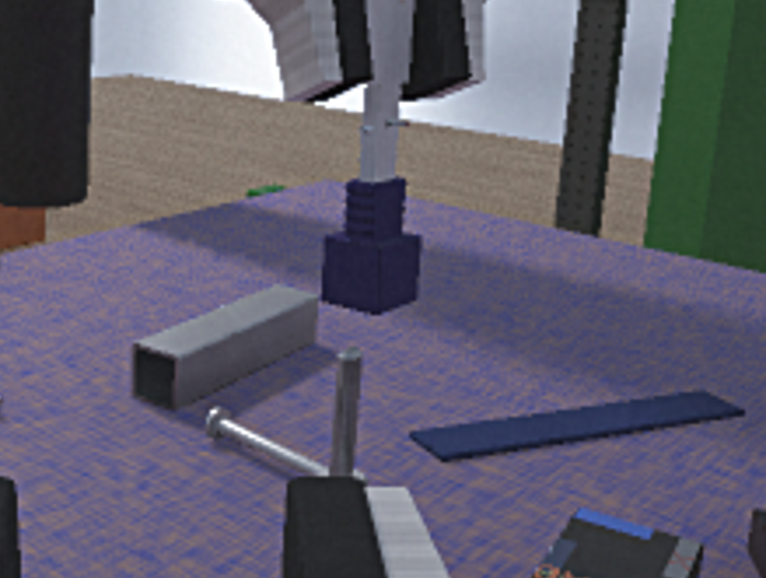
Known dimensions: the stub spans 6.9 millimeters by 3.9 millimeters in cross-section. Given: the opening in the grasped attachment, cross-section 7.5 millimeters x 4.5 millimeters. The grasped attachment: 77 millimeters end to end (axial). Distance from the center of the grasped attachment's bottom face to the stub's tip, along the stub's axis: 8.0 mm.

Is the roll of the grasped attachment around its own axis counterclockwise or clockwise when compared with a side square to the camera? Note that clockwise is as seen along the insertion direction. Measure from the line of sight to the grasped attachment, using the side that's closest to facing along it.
clockwise
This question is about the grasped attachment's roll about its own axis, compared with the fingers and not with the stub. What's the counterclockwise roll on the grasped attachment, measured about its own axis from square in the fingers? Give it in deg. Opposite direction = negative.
29
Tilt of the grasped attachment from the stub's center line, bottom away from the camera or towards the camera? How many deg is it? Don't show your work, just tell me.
2° towards
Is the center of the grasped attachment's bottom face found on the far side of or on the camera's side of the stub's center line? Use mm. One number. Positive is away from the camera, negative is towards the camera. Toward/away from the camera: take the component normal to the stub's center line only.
10.9
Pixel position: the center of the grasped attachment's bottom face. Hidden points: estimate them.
(369, 301)
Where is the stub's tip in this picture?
(350, 350)
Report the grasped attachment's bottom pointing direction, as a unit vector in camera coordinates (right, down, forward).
[-0.03, 0.99, 0.17]
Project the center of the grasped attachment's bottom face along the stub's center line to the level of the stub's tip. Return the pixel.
(366, 335)
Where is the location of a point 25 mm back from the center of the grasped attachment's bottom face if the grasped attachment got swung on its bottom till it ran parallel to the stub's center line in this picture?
(377, 193)
